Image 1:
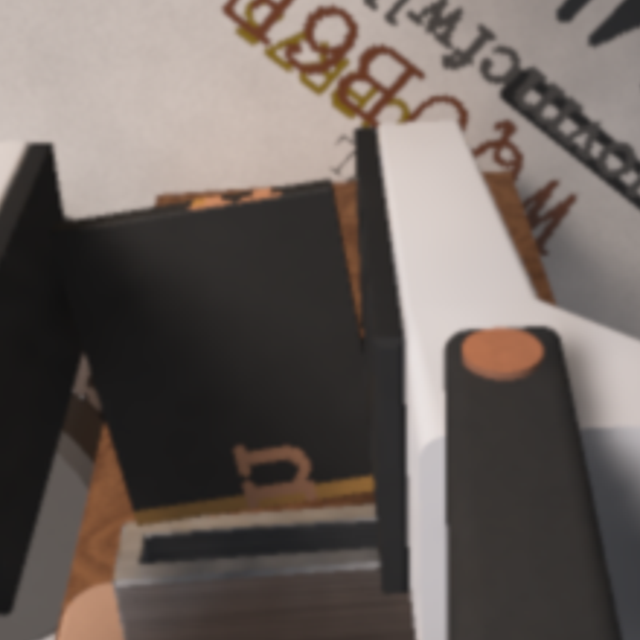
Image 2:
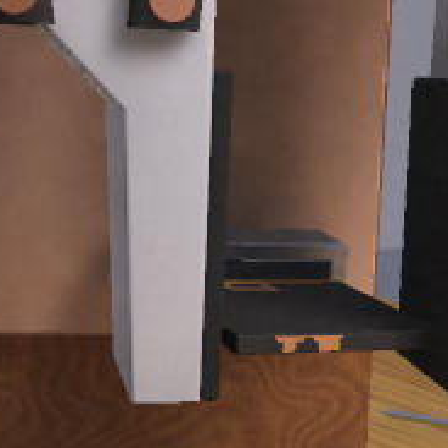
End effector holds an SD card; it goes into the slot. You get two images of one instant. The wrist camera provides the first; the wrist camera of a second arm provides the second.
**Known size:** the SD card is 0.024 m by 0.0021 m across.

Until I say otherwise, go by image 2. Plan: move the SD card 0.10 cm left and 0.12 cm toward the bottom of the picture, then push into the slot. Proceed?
No. That move goes the wrong way. Swing the SD card's rear end 6° left, pivoting on its leading end. Move the SD card 0.10 cm left and 0.12 cm toward the top of the picture. Then push it straight in.
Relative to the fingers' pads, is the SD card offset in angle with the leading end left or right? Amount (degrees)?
left, 7°
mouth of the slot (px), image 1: (277, 539)
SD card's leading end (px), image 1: (262, 501)
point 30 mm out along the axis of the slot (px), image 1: (247, 266)
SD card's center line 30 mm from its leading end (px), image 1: (195, 226)
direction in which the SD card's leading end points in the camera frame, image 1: [0.16, 0.88, 0.45]
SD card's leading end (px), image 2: (251, 288)
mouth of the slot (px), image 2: (238, 274)
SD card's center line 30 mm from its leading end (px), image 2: (334, 338)
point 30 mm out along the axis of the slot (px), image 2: (291, 321)
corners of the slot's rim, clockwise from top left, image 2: (143, 259), (331, 261), (329, 289), (142, 288)
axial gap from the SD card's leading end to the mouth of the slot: 0.37 cm
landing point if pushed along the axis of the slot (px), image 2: (245, 283)
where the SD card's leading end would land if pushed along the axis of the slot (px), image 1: (266, 532)
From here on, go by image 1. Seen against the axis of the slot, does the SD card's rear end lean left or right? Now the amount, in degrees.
left, 6°
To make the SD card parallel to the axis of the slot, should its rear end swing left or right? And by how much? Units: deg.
right, 6°
